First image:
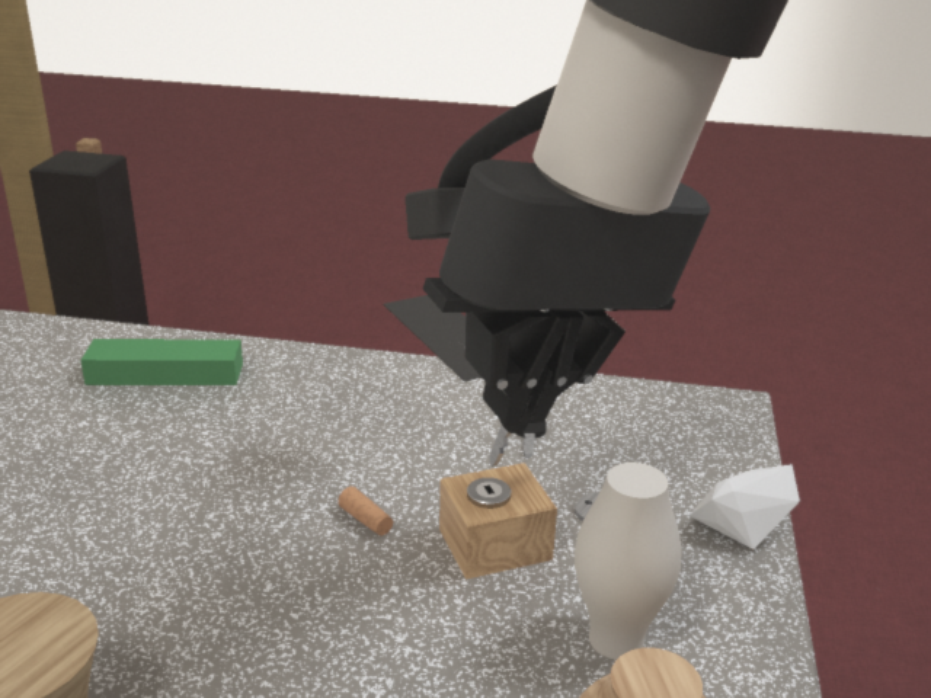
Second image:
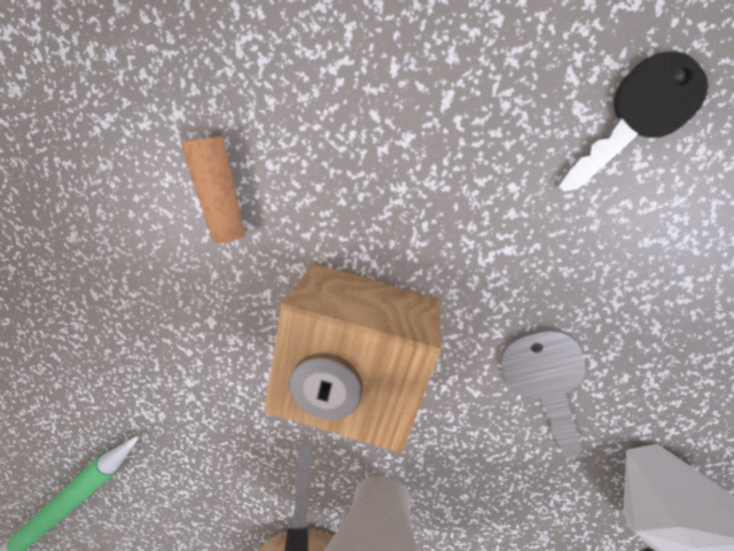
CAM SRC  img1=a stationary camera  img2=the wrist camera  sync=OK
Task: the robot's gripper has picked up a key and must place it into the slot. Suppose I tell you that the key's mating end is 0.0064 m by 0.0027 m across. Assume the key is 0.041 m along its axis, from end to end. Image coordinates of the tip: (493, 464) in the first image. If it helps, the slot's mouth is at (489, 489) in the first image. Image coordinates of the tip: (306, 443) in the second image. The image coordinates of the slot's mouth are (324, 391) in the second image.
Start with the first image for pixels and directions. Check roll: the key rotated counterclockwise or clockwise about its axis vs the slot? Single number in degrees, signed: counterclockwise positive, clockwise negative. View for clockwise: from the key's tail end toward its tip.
10
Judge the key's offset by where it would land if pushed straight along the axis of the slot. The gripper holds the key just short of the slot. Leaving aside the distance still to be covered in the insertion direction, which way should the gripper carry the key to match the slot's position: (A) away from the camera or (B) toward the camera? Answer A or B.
A
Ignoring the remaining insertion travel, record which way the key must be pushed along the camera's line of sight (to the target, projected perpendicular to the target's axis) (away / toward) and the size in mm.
Away, 3.1 mm
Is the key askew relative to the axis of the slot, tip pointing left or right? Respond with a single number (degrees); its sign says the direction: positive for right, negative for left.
-15
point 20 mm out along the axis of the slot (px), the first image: (490, 454)
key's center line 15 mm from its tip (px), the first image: (503, 439)
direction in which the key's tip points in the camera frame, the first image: [-0.29, 0.83, 0.48]
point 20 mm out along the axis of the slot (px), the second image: (304, 444)
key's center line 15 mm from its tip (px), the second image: (301, 503)
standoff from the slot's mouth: 16.4 mm
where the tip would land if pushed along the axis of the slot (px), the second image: (322, 400)
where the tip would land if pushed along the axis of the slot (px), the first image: (491, 493)
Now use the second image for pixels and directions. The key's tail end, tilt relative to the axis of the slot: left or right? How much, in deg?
14° right
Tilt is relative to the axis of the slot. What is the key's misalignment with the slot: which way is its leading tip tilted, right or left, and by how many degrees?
Left, 14 degrees
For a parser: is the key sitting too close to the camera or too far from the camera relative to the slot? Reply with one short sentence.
It is too far from the camera.
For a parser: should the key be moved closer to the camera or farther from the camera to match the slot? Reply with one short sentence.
It should be moved closer to the camera.
